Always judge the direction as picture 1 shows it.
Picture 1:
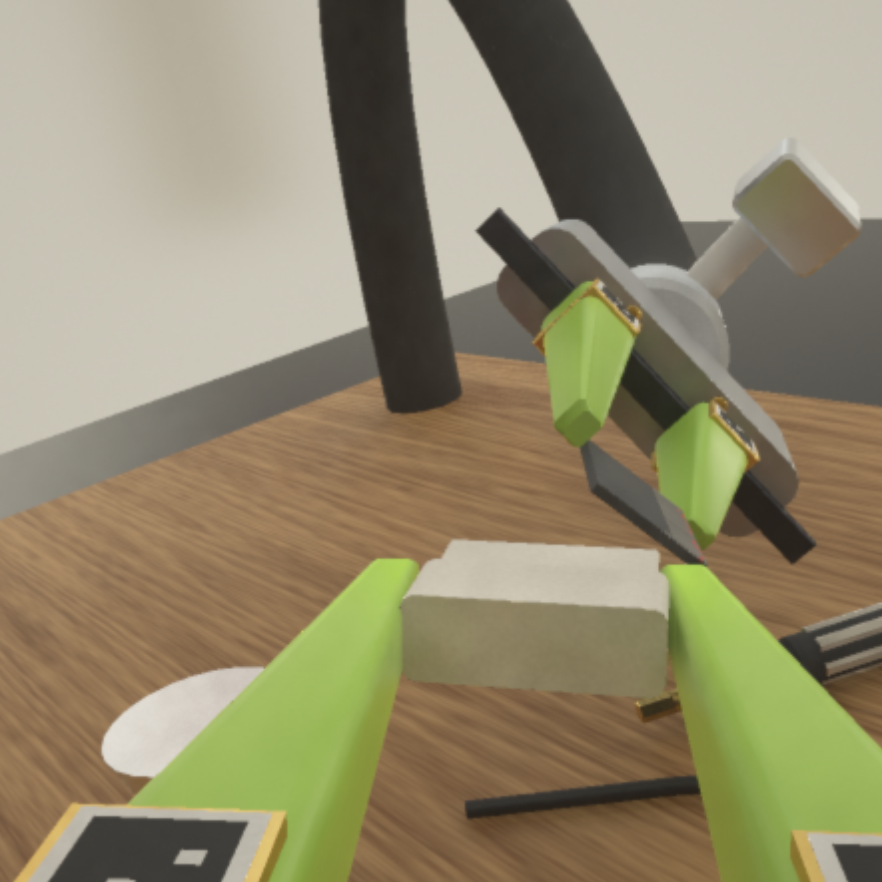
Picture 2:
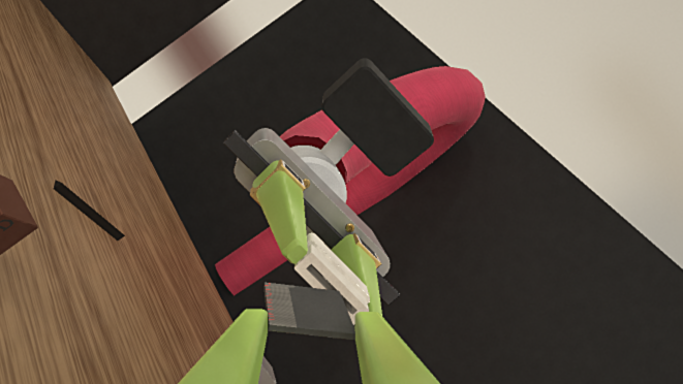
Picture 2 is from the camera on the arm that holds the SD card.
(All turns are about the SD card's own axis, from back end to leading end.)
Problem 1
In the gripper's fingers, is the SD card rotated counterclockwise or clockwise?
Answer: counterclockwise

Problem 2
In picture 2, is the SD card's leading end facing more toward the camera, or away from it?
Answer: away

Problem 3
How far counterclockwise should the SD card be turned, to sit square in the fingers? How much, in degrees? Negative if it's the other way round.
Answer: -8
